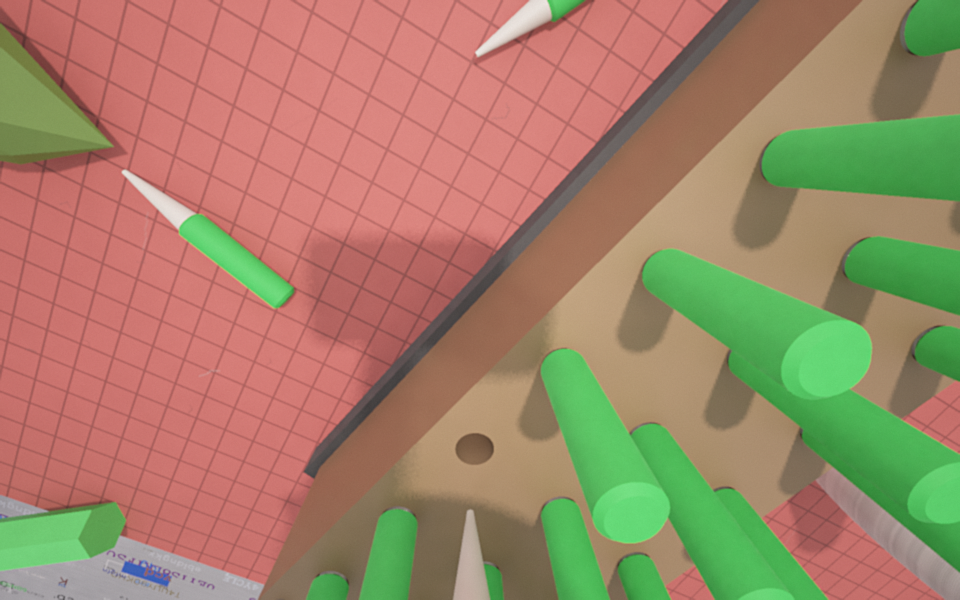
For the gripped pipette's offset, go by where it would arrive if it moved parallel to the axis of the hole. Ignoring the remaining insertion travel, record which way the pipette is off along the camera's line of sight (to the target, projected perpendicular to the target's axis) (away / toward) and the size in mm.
Away, 15.0 mm
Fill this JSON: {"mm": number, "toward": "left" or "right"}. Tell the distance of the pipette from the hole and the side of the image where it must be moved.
{"mm": 1.3, "toward": "right"}
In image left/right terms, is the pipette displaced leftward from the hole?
Yes
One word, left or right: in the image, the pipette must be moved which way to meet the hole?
right
